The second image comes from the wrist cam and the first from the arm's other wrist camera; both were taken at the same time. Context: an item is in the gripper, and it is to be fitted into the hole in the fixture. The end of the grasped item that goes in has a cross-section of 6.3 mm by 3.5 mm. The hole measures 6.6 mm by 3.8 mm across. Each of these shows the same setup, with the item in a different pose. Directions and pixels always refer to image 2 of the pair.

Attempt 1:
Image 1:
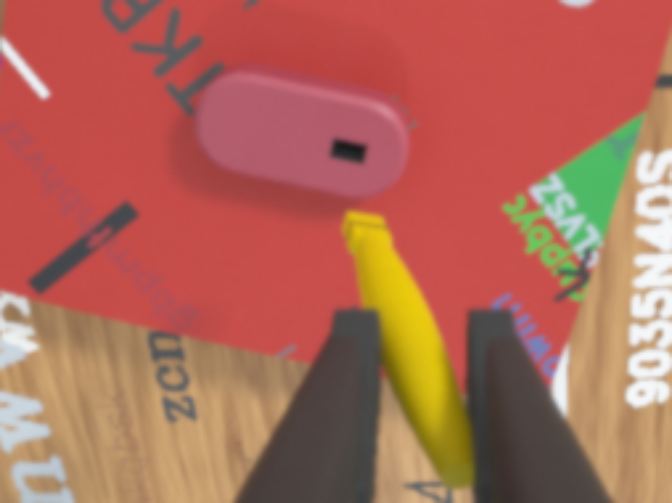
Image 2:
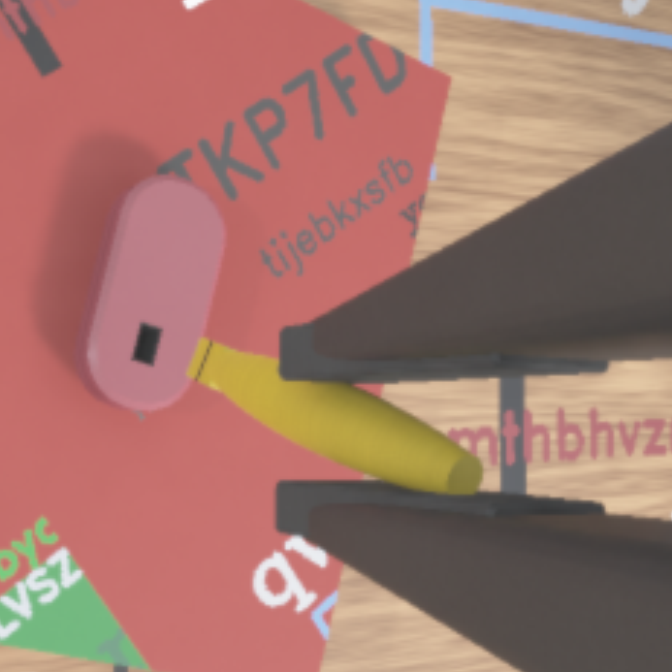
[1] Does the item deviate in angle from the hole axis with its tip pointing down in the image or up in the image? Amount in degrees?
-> 12 degrees up
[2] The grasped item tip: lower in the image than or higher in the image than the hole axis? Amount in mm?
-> 4 mm lower
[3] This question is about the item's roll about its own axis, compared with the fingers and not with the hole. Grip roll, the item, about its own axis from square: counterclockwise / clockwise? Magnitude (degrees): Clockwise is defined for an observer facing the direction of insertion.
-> 17 degrees clockwise
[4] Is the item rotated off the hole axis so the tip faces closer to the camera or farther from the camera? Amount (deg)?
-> 5 degrees farther
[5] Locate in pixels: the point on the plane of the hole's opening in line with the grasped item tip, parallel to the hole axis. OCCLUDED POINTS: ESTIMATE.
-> (133, 367)
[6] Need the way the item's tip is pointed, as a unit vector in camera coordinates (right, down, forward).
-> [-0.38, -0.24, 0.90]

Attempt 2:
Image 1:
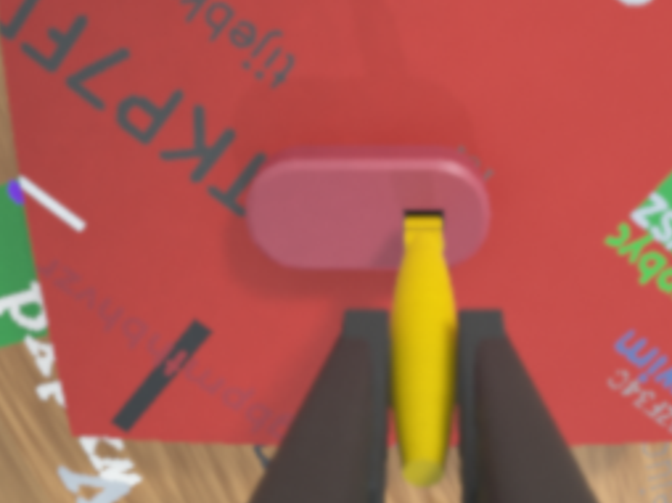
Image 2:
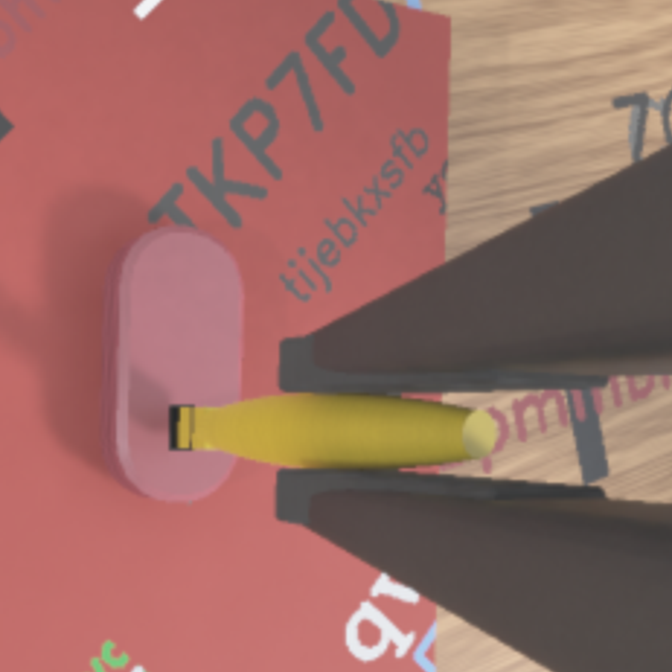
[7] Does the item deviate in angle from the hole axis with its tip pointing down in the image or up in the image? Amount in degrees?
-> 0 degrees
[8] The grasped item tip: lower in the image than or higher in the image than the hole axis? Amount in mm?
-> 0 mm
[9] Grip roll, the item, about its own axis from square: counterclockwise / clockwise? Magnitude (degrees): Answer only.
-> 0 degrees
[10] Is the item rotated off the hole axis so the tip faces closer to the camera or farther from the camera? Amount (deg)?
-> 0 degrees
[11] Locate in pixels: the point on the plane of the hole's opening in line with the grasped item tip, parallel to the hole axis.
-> (181, 427)
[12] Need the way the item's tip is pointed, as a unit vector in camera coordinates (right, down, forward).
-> [-0.43, -0.02, 0.90]

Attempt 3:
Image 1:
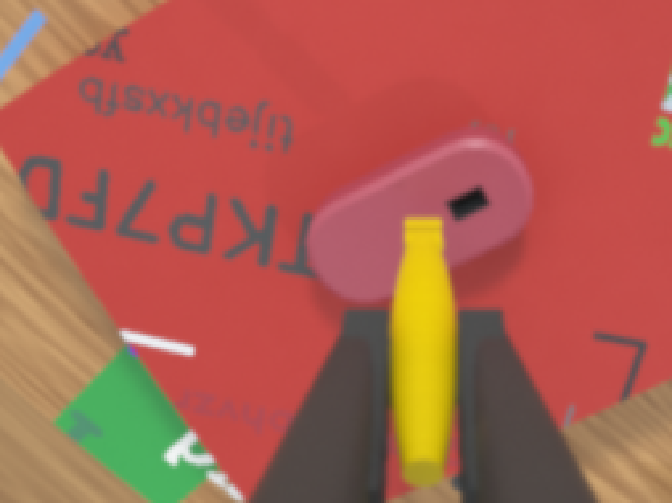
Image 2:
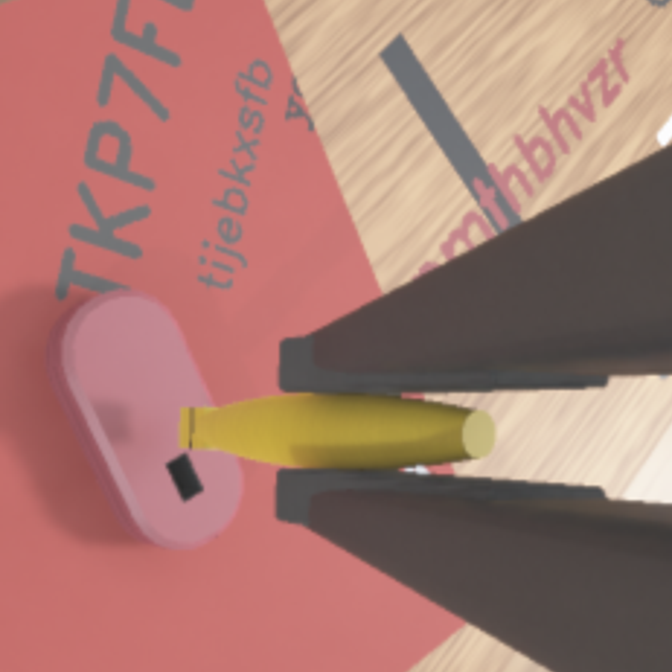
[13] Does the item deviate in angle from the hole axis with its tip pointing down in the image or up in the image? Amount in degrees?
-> 2 degrees up
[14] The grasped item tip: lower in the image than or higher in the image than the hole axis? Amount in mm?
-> 8 mm higher
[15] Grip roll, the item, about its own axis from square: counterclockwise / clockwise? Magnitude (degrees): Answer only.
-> 0 degrees
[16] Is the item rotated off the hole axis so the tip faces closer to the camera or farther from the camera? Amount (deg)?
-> 3 degrees farther
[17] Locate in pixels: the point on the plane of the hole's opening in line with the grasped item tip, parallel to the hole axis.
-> (172, 428)
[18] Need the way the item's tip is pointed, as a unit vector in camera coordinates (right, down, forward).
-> [-0.43, -0.02, 0.90]

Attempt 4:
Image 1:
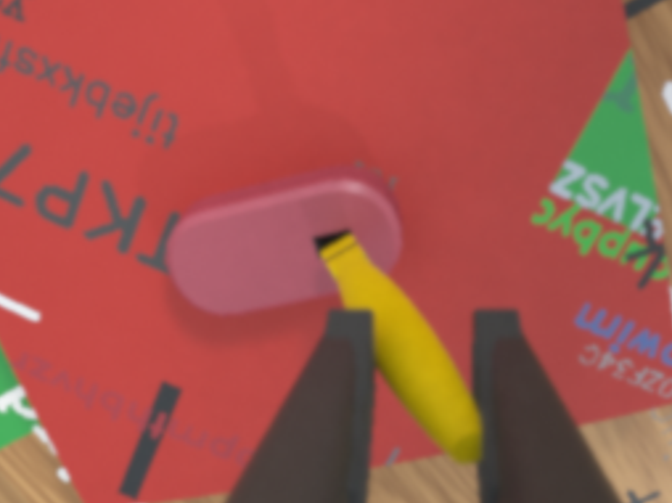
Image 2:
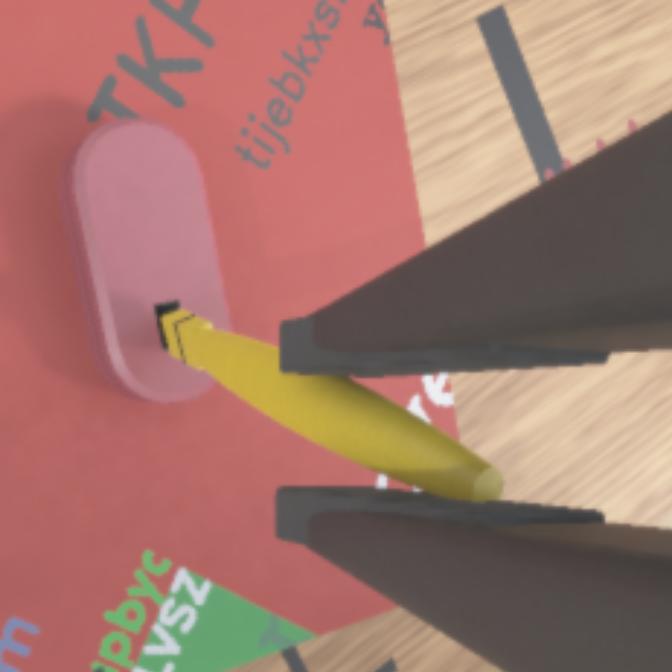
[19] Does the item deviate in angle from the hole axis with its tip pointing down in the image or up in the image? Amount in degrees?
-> 18 degrees up
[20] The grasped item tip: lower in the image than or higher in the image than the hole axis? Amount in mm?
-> 1 mm lower
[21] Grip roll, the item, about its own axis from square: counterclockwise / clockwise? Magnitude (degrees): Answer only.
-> 26 degrees counterclockwise
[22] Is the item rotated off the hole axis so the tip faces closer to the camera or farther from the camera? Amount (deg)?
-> 1 degree closer
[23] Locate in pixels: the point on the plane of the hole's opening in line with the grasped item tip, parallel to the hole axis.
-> (169, 332)
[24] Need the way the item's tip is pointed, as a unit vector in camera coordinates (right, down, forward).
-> [-0.48, -0.32, 0.82]
